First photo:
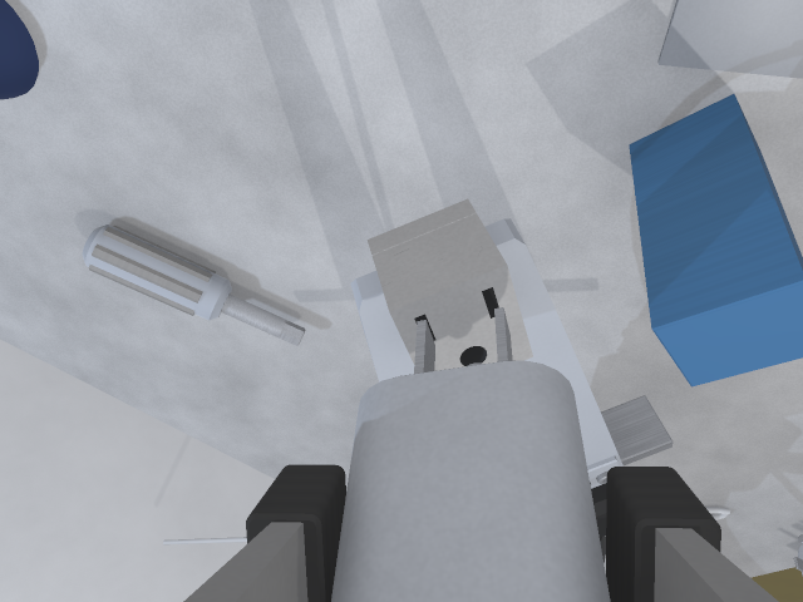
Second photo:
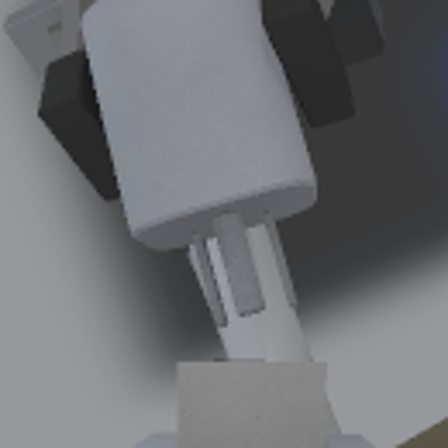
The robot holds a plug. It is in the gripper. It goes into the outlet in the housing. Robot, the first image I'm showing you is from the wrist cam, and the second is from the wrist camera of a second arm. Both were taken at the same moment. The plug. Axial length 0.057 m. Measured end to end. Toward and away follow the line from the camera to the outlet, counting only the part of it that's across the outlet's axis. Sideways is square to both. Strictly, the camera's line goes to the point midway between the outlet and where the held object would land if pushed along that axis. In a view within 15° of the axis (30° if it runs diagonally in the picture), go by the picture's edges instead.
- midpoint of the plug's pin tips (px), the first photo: (470, 347)
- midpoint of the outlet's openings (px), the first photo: (465, 335)
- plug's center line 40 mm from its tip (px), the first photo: (475, 581)
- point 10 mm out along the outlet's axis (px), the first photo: (482, 373)
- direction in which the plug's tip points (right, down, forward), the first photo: [0.06, -0.67, 0.74]
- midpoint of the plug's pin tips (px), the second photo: (255, 315)
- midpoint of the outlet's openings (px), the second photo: (255, 361)
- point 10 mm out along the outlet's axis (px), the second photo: (256, 299)
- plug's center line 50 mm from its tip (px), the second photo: (181, 43)
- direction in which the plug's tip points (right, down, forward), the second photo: [0.27, 0.96, -0.04]
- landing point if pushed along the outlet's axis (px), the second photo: (255, 361)
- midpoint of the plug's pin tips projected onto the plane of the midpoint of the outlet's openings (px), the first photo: (458, 319)
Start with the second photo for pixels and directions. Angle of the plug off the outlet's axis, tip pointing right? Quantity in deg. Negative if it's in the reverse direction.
+16
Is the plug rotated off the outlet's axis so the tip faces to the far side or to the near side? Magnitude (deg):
near side, 1°
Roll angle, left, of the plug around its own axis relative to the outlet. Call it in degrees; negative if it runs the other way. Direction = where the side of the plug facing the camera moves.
+2
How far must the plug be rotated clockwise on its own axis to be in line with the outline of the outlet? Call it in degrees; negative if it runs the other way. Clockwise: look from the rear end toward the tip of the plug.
-2
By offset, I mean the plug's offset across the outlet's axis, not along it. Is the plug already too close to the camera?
No
